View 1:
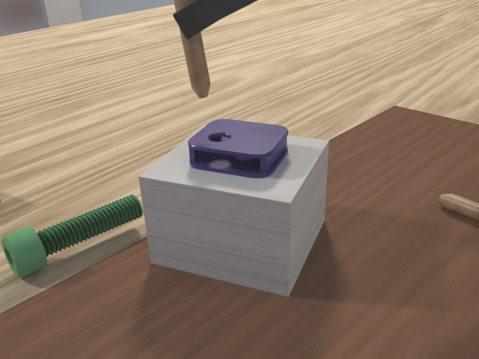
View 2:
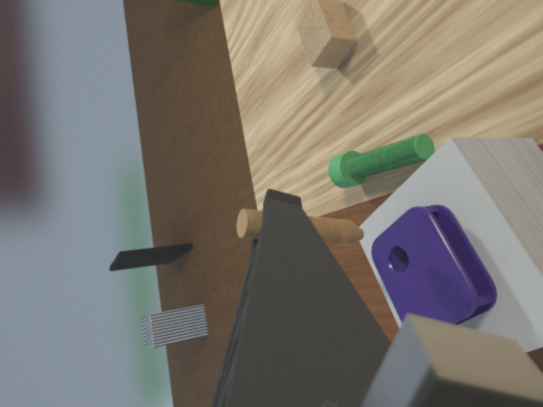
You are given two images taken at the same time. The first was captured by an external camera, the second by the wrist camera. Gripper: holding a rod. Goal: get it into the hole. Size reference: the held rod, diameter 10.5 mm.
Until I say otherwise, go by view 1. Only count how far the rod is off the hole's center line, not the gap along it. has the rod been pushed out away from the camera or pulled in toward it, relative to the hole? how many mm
pushed out away from the camera, 10.9 mm
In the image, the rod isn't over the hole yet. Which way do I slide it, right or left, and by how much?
Right, 7.3 mm
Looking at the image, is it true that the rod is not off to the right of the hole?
Yes
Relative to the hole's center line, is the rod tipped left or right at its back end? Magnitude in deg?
left, 7.3 deg
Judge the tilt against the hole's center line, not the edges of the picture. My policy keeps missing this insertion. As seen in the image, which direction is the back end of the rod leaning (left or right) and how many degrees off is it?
Left, 7.3 degrees
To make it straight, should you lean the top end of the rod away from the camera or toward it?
toward
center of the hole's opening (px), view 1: (219, 137)
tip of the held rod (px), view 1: (203, 97)
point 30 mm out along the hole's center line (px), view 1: (216, 82)
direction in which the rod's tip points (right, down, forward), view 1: [0.17, 0.92, 0.35]
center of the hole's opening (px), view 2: (397, 259)
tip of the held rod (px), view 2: (360, 234)
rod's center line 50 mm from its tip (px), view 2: (249, 223)
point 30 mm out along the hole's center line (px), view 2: (342, 269)
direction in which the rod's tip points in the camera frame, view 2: [0.90, 0.11, 0.42]
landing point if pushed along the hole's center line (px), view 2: (394, 229)
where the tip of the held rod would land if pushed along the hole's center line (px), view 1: (205, 130)
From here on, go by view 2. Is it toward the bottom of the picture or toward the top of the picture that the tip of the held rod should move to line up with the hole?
down
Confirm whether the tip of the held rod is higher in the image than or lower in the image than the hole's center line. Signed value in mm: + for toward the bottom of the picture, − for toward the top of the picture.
-13.0
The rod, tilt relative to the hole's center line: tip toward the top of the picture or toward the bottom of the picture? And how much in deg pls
down, 10.4 deg
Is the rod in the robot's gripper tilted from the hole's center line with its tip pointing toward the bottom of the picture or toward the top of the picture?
down
